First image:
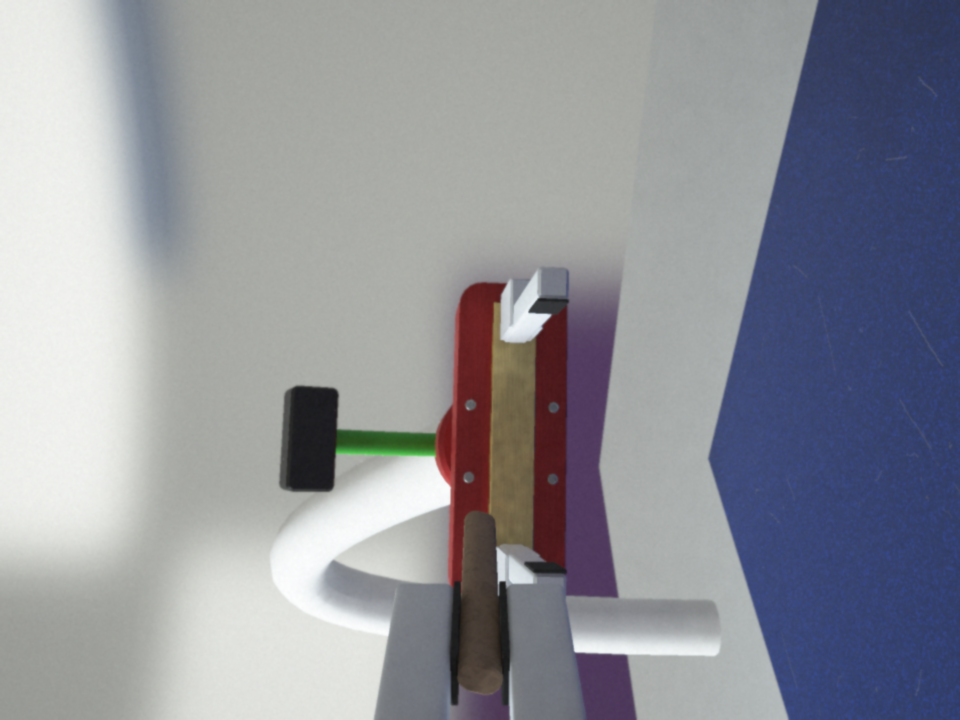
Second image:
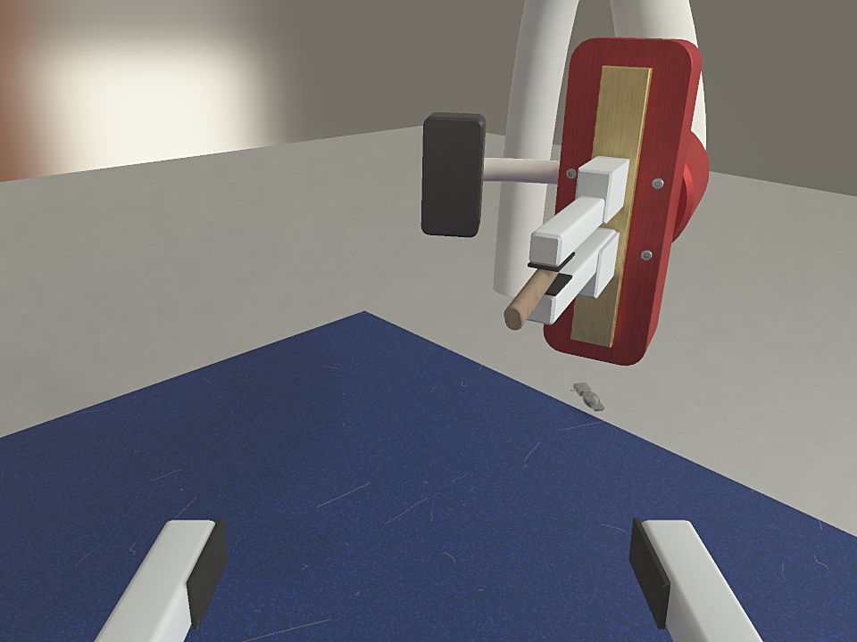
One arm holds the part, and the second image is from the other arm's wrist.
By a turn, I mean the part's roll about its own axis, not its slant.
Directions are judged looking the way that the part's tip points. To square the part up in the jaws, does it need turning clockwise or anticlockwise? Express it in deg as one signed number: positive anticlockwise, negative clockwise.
+16
